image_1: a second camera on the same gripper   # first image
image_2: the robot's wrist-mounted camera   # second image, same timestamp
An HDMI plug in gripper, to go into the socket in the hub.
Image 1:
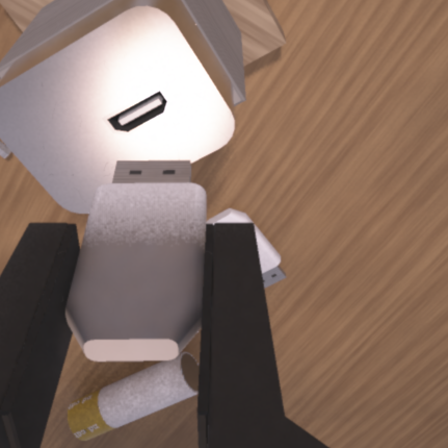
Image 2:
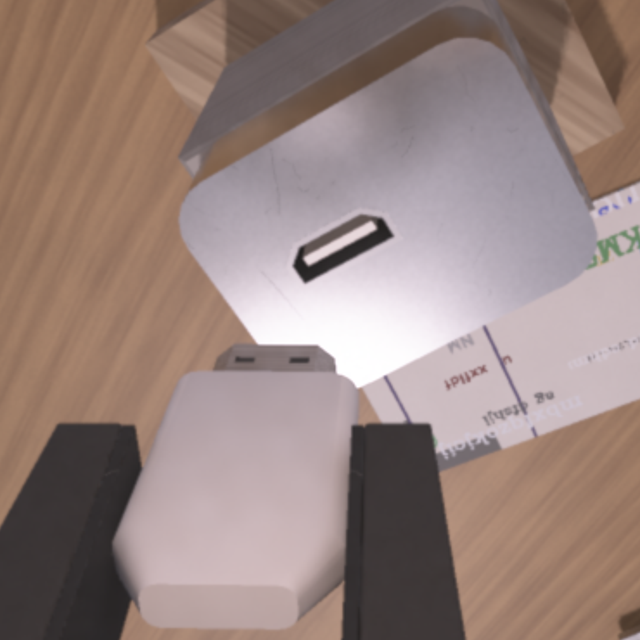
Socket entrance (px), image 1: (139, 113)
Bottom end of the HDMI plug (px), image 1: (154, 169)
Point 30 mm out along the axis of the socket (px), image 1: (122, 185)
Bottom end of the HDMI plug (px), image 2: (277, 360)
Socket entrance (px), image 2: (339, 245)
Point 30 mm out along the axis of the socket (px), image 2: (328, 354)
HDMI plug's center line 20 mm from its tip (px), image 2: (255, 452)
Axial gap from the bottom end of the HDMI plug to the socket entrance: 27.7 mm
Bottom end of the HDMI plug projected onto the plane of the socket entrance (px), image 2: (295, 259)
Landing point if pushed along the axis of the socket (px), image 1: (165, 105)
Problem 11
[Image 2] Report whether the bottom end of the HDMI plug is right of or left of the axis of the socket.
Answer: Left
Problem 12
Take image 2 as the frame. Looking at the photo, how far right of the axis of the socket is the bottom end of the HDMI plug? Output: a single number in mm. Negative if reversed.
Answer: -5.7
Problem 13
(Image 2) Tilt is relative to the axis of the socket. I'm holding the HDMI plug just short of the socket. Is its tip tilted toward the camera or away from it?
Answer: Away from the camera.
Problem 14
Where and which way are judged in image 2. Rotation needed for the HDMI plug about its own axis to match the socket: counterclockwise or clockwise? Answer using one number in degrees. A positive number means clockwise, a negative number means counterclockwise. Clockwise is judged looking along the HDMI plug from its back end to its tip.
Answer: -30.0
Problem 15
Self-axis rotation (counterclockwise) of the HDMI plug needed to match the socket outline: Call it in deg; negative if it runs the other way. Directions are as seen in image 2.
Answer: 30.0
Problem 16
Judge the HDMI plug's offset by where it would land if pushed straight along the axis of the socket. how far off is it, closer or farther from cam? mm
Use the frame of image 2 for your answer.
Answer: farther, 3.1 mm
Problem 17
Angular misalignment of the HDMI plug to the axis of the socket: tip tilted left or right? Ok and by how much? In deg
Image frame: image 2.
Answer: 1.2° right
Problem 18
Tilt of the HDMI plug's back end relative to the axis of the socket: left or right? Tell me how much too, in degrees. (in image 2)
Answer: 1.2° left
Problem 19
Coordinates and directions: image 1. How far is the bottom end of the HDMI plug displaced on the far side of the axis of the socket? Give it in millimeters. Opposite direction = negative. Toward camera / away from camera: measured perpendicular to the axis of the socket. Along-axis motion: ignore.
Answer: -3.6
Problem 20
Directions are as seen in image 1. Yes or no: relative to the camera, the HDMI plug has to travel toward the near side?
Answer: No
